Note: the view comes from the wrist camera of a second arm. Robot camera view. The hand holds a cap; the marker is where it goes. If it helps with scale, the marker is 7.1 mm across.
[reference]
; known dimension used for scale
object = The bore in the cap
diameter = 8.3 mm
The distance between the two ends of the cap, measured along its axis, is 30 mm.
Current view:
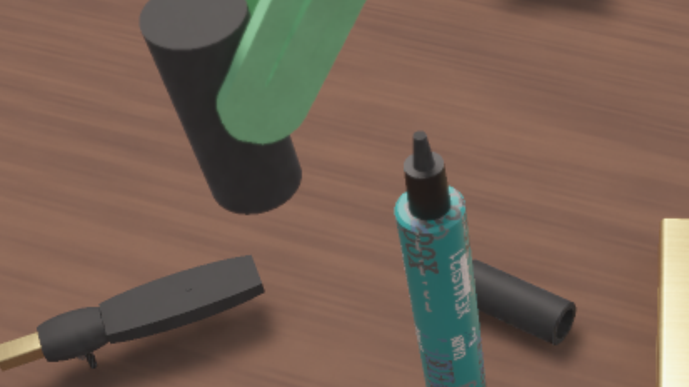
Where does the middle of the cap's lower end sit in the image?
(257, 181)

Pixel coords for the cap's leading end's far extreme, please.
(252, 150)

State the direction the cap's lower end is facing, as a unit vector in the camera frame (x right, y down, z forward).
[-0.02, 0.62, 0.79]

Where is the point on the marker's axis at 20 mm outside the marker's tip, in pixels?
(404, 30)

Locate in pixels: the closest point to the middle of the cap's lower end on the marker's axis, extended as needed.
(411, 81)

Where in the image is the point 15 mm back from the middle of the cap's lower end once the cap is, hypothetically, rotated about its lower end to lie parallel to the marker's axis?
(231, 95)

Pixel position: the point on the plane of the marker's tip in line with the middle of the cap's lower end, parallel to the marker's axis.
(273, 236)

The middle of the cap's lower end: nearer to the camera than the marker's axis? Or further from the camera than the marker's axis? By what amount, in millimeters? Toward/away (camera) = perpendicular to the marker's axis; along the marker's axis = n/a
15.3 mm nearer

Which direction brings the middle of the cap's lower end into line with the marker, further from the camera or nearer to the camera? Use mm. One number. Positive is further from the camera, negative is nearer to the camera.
15.3

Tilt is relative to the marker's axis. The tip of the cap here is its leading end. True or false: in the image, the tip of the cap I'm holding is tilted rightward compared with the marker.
True

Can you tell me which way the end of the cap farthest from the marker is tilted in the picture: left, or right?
Left

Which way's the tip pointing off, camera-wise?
Away from the camera.

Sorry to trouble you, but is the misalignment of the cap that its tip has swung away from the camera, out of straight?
Yes

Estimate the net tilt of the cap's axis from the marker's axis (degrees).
6

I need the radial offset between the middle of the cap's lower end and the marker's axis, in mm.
28.0
